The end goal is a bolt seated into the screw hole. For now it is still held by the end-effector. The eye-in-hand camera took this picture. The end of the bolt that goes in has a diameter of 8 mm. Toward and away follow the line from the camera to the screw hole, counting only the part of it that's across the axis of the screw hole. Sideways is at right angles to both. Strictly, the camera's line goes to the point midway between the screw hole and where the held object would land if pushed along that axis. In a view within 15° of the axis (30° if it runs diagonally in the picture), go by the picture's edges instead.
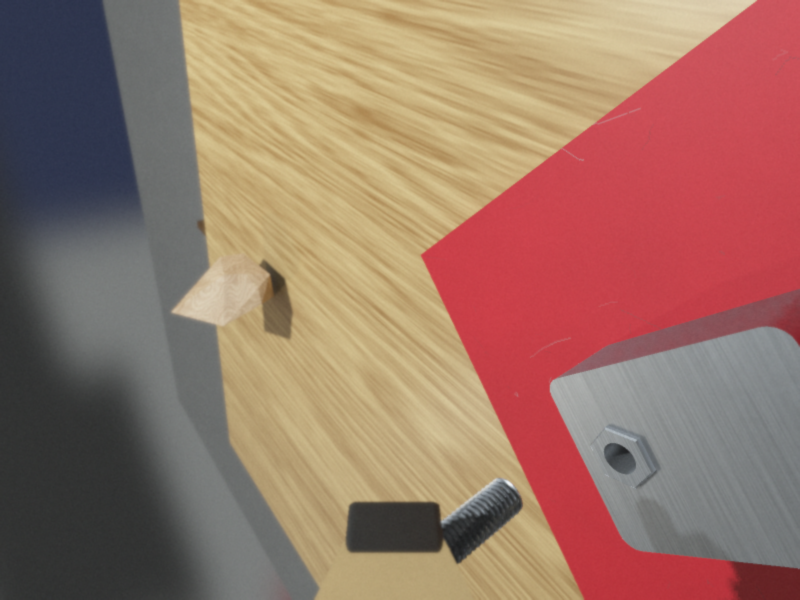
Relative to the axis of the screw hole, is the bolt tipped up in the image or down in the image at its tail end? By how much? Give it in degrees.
0°
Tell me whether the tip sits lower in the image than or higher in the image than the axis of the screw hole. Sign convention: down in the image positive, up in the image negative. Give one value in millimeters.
-9.2
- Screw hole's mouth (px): [619, 458]
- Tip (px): [508, 494]
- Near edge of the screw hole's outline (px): [629, 450]
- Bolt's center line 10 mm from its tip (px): [476, 520]
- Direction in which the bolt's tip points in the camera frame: [0.77, -0.29, 0.56]
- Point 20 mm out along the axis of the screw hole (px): [574, 499]
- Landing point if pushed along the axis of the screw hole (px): [604, 417]
